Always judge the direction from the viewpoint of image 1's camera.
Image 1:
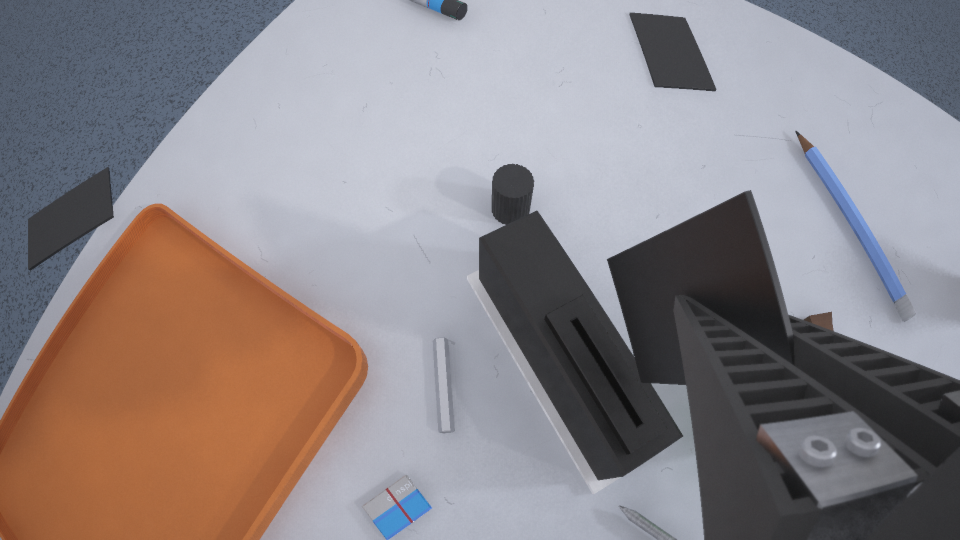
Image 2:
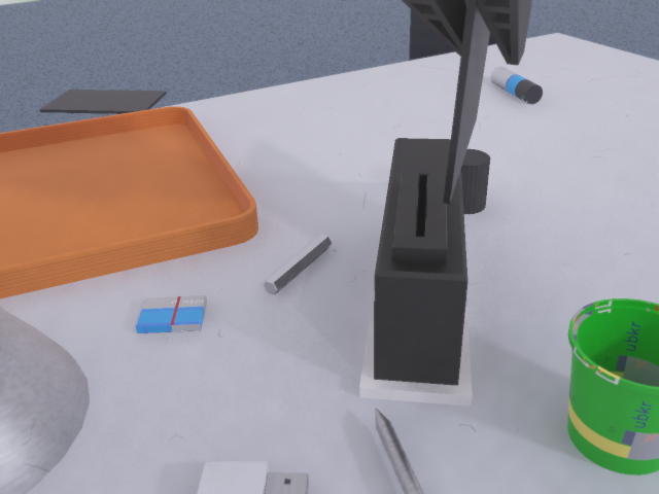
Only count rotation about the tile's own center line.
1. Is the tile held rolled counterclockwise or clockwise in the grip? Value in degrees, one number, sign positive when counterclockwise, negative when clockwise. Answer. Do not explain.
+16
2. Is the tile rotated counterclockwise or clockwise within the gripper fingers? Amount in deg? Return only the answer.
Counterclockwise, 16°
